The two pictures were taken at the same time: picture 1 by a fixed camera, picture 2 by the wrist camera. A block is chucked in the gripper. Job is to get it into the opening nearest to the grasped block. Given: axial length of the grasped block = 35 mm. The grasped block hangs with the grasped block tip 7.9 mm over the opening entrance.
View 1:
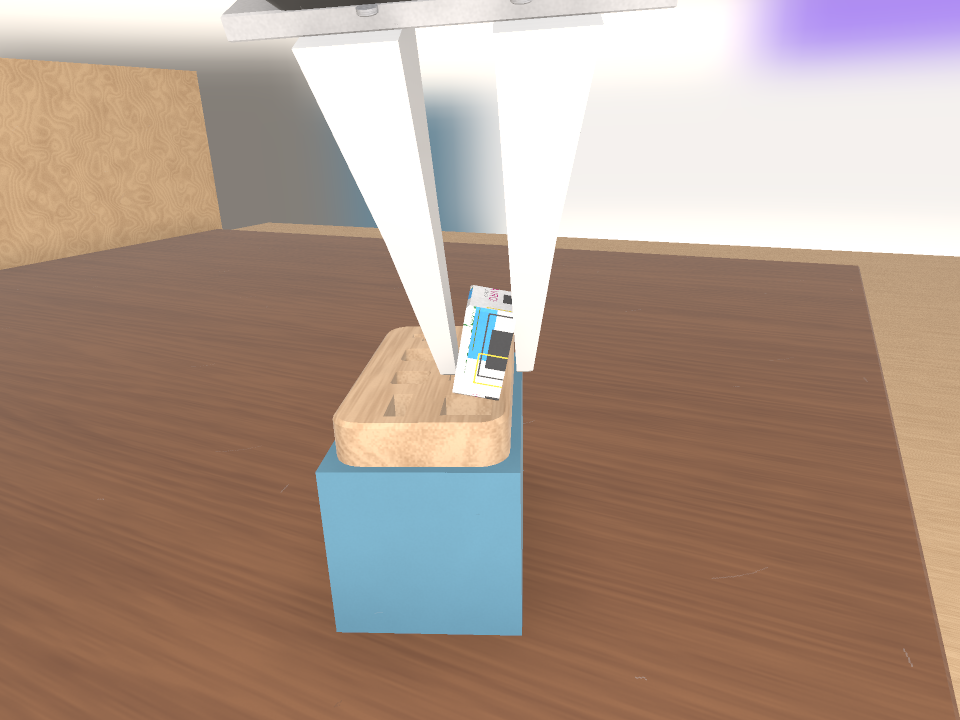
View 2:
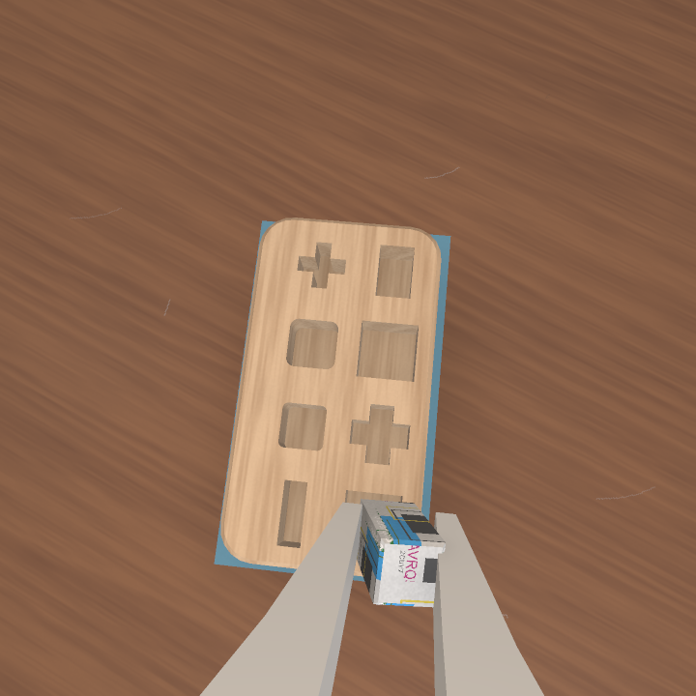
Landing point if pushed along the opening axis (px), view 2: [383, 524]
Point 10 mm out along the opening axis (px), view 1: [466, 379]
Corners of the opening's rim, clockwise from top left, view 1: [445, 395], [493, 394], [490, 415], [439, 415]
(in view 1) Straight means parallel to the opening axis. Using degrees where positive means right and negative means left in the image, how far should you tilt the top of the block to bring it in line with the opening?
-10°
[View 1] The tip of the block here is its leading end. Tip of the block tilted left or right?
Left
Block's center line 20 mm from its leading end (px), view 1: [486, 337]
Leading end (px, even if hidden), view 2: [383, 526]
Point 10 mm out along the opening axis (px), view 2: [371, 525]
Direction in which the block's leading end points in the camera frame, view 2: [-0.14, -0.05, 0.99]
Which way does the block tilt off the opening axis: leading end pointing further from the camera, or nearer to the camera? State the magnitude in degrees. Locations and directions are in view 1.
14° further
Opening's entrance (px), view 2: [371, 522]
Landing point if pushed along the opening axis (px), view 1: [477, 405]
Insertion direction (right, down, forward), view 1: [0.03, 0.94, 0.34]
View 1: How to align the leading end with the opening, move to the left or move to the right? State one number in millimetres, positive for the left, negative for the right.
3.8
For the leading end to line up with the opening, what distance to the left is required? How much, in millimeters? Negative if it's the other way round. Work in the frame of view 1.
3.8
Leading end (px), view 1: [477, 384]
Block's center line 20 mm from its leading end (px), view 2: [397, 551]
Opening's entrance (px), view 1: [467, 404]
